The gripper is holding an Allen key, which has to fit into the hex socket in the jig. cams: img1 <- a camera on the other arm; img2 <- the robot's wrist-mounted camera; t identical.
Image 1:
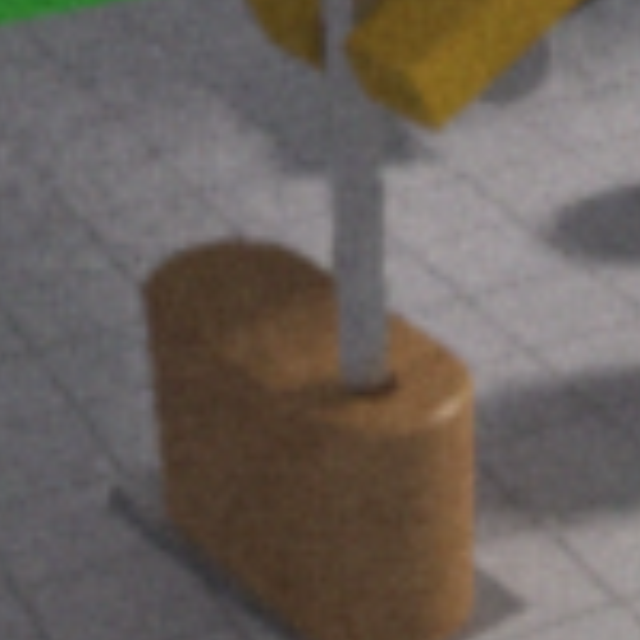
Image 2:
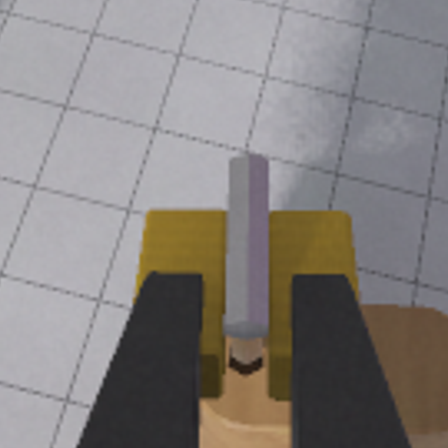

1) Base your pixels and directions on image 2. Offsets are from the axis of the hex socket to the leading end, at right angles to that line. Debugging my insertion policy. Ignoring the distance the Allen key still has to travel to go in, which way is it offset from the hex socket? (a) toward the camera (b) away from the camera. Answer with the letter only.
b
